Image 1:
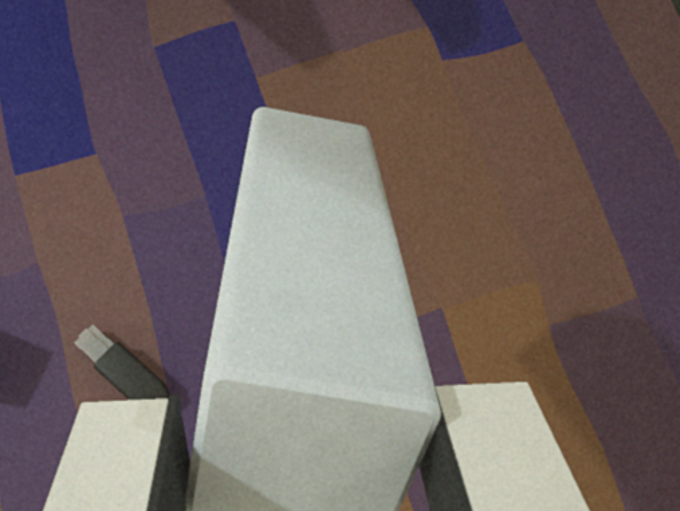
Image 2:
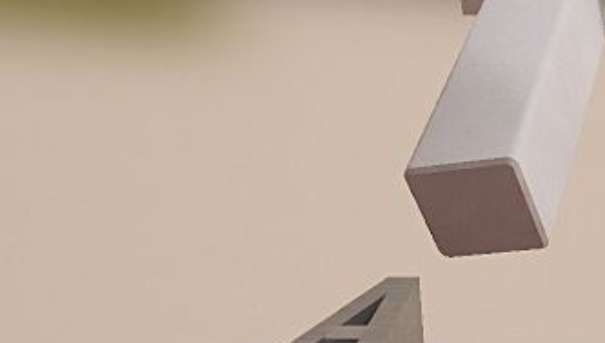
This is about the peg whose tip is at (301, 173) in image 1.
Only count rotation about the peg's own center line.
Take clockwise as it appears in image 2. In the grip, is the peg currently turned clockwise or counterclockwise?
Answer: counterclockwise
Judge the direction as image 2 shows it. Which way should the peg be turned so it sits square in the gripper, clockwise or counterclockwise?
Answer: clockwise
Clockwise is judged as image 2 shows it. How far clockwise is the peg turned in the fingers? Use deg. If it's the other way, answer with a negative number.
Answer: -14
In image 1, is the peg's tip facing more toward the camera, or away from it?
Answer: away
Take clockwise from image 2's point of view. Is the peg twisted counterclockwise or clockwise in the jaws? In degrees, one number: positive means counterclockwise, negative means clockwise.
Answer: 14
